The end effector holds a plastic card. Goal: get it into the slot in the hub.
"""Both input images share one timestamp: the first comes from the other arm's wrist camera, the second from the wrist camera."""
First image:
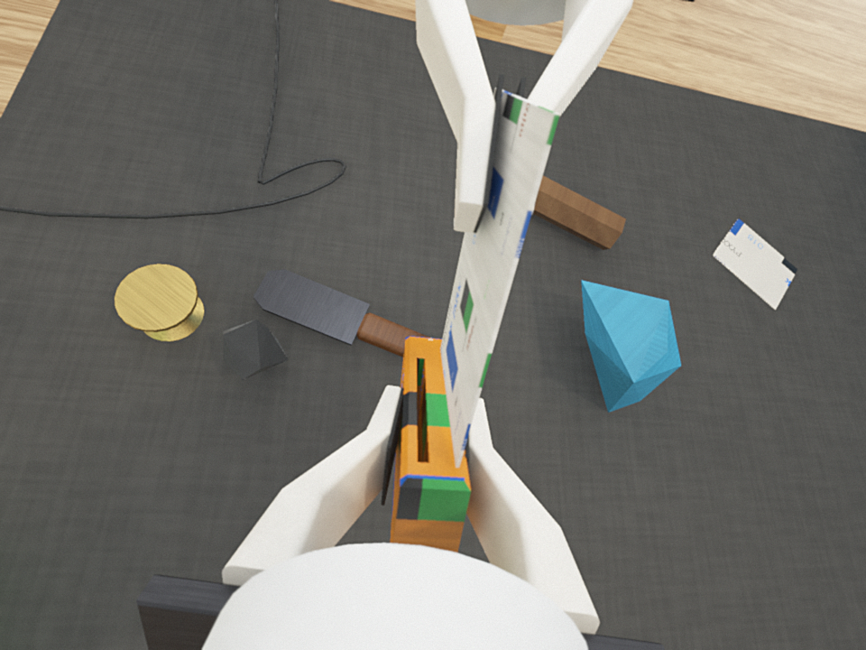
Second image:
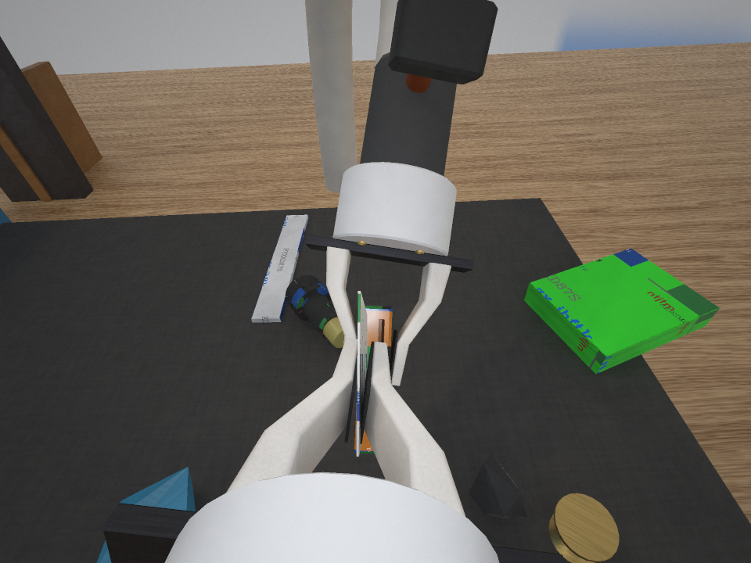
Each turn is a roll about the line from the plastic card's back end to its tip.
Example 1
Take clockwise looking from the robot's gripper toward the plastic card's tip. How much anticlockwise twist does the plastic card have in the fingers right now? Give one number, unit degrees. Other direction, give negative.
+7.5
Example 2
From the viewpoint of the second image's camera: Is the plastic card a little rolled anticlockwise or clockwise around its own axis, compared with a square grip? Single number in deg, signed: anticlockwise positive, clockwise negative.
+7.5
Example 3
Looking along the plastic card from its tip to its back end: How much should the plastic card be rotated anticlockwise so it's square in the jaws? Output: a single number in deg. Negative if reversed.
+7.5
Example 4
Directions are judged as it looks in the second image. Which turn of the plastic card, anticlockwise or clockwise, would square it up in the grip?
Clockwise
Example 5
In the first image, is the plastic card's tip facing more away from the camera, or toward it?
Away
